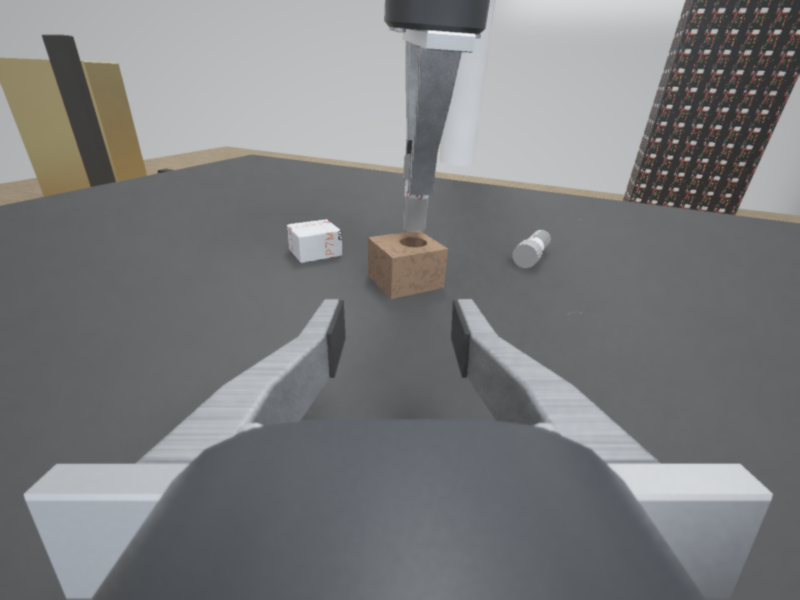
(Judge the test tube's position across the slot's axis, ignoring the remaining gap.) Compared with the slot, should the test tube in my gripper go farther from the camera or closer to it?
It should go closer to the camera.
